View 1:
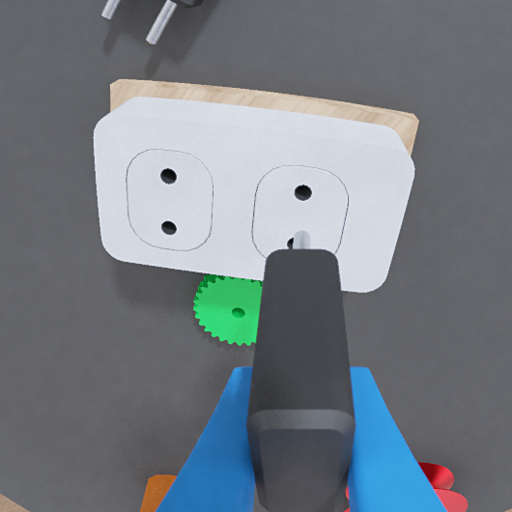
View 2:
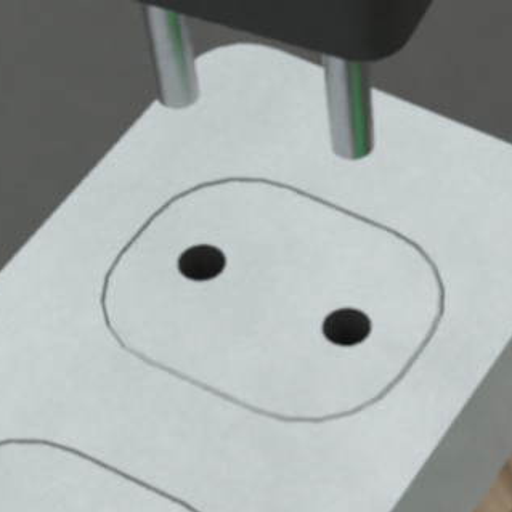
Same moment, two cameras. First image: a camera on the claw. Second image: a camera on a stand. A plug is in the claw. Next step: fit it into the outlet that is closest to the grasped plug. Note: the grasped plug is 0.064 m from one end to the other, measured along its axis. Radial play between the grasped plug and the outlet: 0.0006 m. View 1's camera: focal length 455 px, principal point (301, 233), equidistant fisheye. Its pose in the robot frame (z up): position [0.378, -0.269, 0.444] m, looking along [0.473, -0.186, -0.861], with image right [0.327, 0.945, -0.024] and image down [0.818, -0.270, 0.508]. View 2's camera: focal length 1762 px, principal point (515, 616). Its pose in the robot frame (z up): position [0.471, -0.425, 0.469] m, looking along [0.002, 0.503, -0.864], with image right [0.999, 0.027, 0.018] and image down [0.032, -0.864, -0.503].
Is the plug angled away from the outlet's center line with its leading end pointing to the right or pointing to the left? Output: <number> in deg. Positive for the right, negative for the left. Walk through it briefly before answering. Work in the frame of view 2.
Leading end at (265, 122)
10 mm back along its center line: (254, 42)
If it were straight, that would be at (254, 43)
The difference has a component of 0.8 px to the right
At about 10.62 px/mm, that's 0.8 / 10.62 = 0.1 mm
Its tail end leans asin(0.1 / 10) = 1° that way, so its leading end points to the left
Final answer: -1

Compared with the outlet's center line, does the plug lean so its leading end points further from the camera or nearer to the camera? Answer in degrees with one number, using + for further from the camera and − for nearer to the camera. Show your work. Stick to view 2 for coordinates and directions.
Leading end at (265, 122)
10 mm back along its center line: (254, 42)
If it were straight, that would be at (254, 43)
The difference has a component of 1.5 px further from the camera
At about 7.4 px/mm, that's 1.5 / 7.4 = 0.2 mm
Its tail end leans asin(0.2 / 10) = 1° that way, so its leading end points nearer to the camera
Final answer: -1

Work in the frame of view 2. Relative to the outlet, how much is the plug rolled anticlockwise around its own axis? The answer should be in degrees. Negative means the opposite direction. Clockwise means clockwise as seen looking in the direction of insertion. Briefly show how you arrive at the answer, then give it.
Across its leading end, its midline runs from (160, 92) to (372, 153)
Matched to the outlet, that would run from (167, 82) to (365, 163)
So it's rolled about 8° anticlockwise
Final answer: 8

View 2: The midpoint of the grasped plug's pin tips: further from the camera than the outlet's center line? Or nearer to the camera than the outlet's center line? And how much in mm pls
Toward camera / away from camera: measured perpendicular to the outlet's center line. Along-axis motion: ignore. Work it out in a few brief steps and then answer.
View 2: leading end at (265, 122), outlet at (273, 294)
View 1: leading end at (302, 266), outlet at (299, 219)
Let g be the gap along the axis, d the offset away from view 2's camera, and s the offset to the right in view 2
s ≈ 1.7 mm
In view 2 it looks 16.7 mm out along the axis: 0.66 g + 0.76 d = 16.7
In view 1 it looks 12.8 mm out along the axis: 0.48 g - 0.49 d + 0.73 s = 12.8
Solving: g = 24.7 mm, d = 0.6 mm
Final answer: Further, 0.6 mm

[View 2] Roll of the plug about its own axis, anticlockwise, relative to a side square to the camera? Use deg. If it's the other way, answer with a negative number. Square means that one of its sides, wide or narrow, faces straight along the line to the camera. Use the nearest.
-30

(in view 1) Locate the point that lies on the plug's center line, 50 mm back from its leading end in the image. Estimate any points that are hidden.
(301, 414)

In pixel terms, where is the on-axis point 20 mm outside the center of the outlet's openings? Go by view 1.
(296, 253)

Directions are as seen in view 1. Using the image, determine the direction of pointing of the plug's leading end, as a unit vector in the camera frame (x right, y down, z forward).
[0.00, -0.50, 0.86]

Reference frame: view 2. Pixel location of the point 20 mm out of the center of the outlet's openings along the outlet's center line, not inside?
(253, 164)

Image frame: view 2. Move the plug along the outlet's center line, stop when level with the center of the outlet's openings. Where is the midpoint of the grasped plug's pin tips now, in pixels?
(288, 287)

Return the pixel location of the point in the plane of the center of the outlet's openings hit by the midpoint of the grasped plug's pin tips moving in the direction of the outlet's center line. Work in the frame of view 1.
(303, 222)

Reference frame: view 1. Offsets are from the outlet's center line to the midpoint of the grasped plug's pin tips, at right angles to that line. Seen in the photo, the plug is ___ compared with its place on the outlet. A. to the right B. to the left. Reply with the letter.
A

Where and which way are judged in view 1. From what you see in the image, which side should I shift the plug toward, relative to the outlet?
The left
